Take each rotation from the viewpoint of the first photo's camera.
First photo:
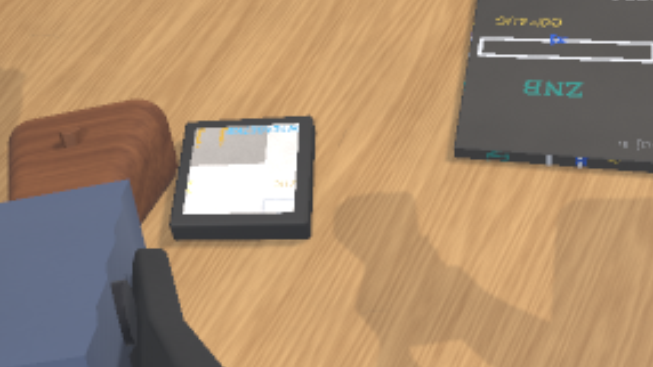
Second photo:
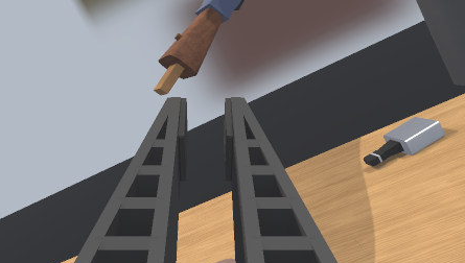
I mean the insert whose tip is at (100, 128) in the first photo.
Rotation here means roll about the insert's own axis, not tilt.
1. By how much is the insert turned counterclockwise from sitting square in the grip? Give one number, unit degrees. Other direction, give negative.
17
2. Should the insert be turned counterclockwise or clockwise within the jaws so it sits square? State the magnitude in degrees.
clockwise, 17°
